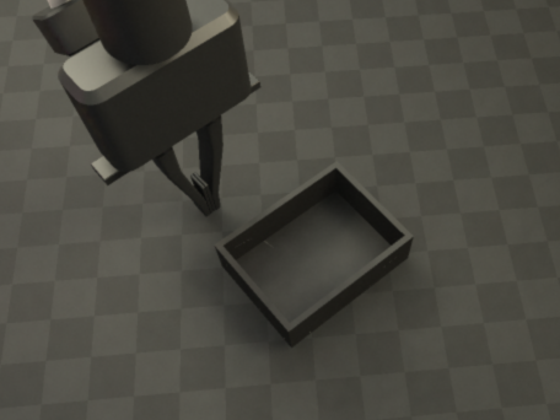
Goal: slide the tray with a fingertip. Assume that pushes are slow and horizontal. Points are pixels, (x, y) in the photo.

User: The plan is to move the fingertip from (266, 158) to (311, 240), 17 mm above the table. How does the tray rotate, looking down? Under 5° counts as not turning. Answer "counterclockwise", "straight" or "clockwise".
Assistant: straight
